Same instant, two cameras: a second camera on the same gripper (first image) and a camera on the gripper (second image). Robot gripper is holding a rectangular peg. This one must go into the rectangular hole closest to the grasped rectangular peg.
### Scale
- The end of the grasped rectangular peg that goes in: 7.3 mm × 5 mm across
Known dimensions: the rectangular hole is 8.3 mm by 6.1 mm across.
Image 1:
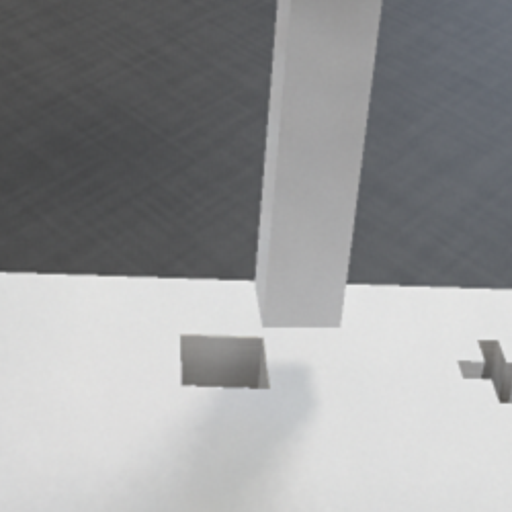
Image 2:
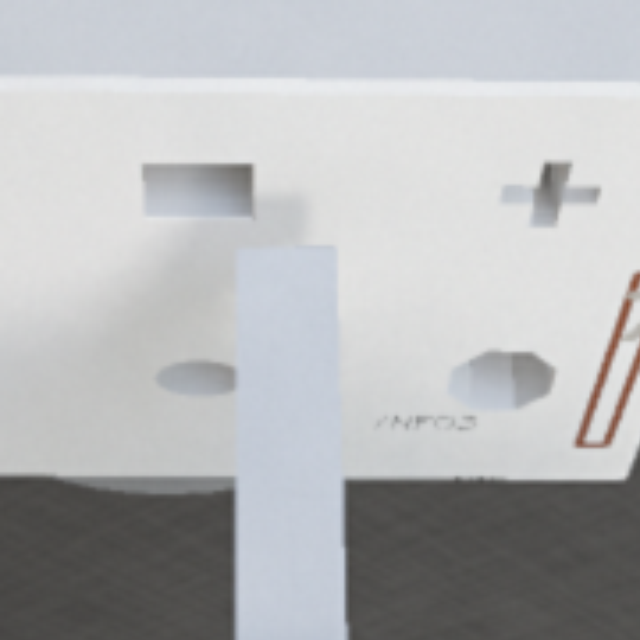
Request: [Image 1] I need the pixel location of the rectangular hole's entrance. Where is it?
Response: (223, 360)
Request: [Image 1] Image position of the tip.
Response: (296, 310)
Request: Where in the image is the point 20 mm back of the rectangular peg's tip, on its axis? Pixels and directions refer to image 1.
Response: (314, 138)
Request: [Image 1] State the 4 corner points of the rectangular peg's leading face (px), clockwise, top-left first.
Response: (259, 293), (325, 293), (334, 327), (266, 327)
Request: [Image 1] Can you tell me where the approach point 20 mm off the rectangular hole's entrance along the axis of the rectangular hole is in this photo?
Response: (234, 198)
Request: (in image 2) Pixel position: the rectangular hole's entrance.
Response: (198, 191)
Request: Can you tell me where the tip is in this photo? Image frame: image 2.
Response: (287, 264)
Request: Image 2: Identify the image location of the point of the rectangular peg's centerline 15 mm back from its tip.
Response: (289, 439)
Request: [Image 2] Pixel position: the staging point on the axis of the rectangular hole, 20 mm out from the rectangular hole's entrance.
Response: (196, 420)
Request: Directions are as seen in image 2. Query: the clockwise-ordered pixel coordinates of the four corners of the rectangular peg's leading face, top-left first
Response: (243, 247), (330, 245), (329, 280), (245, 281)
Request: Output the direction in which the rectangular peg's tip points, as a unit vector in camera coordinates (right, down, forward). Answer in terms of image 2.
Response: [0.00, -0.93, 0.37]
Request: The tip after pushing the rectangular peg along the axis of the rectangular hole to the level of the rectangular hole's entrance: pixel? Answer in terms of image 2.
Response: (286, 190)
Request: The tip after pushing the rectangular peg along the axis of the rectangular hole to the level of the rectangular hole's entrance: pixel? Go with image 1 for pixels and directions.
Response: (291, 361)
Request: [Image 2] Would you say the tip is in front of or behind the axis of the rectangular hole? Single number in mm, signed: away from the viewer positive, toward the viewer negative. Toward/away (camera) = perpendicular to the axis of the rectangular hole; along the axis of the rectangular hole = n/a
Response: -0.1
